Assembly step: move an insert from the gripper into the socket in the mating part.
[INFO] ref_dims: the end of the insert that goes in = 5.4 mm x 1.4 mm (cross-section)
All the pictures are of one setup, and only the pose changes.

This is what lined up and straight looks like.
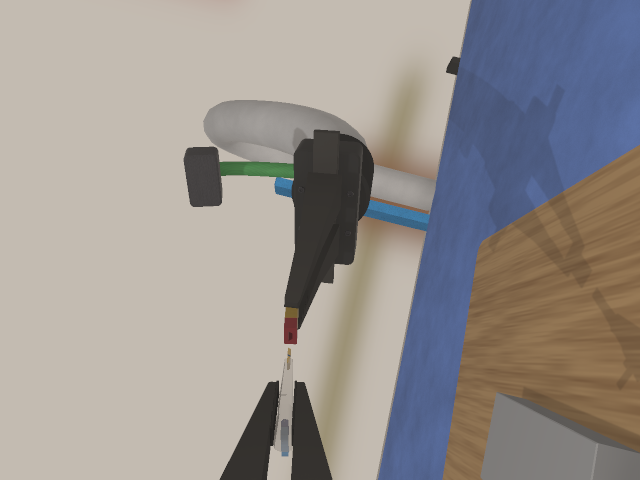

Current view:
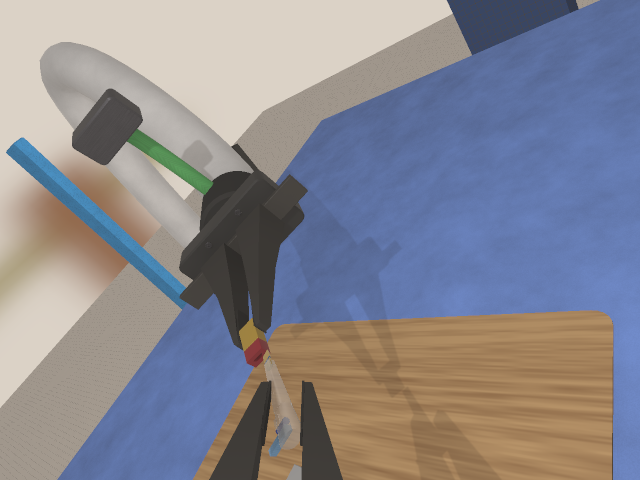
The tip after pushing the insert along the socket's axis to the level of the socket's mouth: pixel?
(265, 350)

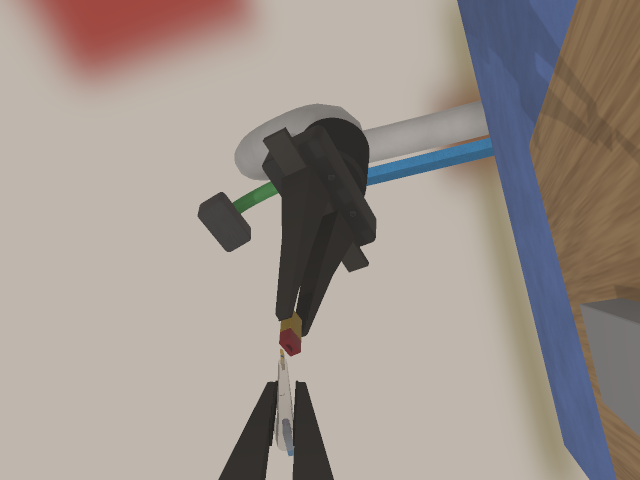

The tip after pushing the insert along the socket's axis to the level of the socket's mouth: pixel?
(282, 343)

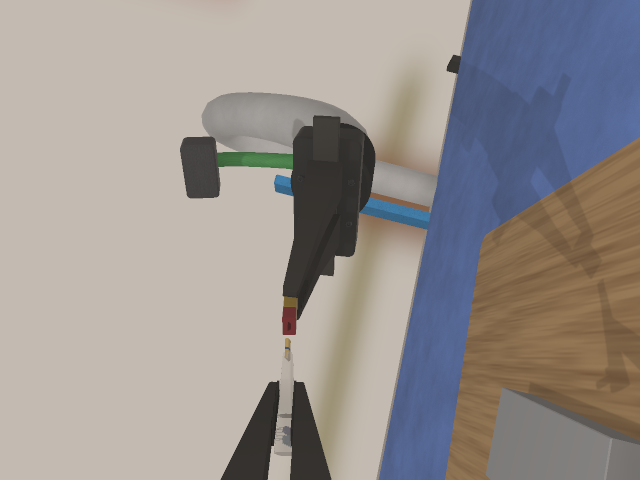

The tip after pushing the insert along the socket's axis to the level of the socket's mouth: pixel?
(289, 328)

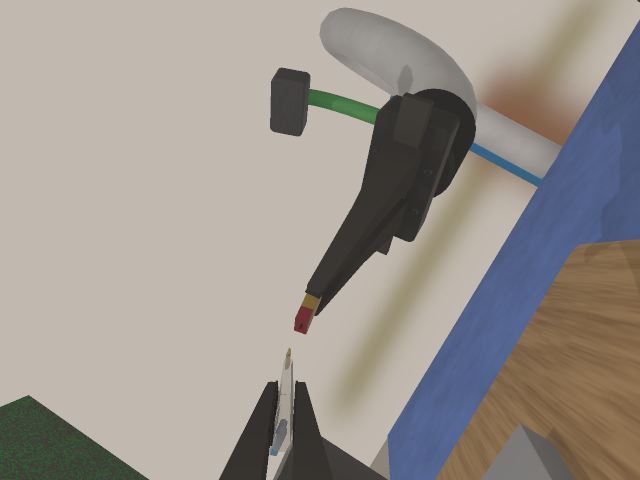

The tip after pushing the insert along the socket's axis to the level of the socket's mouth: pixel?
(295, 336)

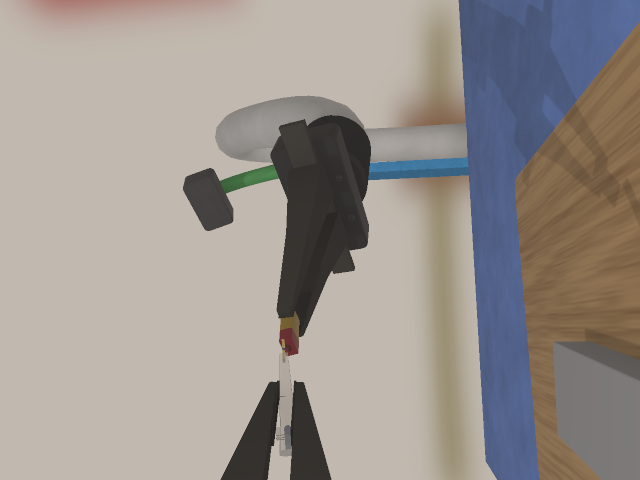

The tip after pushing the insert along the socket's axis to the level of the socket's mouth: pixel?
(283, 335)

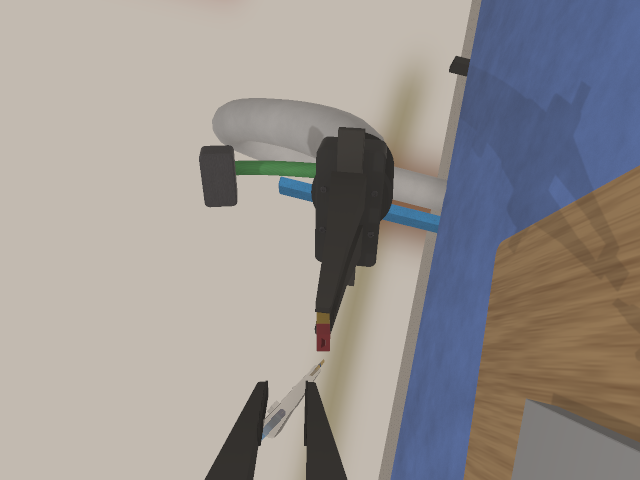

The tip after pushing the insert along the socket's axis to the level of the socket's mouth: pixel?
(321, 357)

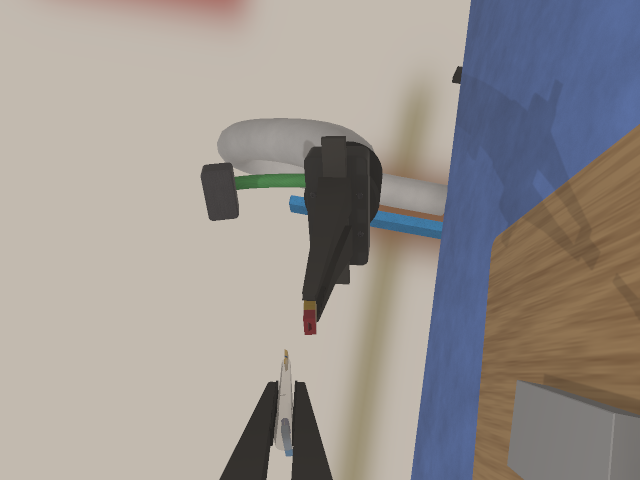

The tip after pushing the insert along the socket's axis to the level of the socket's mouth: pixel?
(289, 322)
